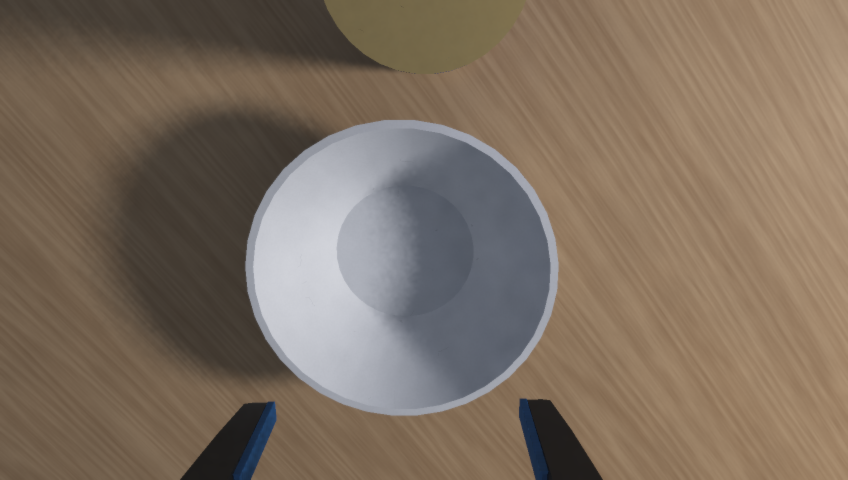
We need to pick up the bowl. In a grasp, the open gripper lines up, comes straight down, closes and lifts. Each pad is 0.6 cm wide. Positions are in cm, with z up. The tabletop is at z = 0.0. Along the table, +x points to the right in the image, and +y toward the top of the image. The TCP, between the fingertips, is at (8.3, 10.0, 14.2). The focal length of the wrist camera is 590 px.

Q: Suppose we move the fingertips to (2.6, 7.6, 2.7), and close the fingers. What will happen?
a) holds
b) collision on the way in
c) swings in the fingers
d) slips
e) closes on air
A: c

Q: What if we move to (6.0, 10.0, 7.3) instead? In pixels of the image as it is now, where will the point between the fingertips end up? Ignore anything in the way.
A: (350, 313)

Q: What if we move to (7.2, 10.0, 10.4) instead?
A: (372, 349)

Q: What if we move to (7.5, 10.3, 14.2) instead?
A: (369, 401)

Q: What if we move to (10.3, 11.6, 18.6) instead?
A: (485, 462)

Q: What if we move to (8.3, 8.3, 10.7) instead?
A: (403, 396)

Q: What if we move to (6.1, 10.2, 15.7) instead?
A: (310, 433)

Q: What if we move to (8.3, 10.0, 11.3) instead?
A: (401, 361)

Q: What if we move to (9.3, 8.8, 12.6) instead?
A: (434, 413)
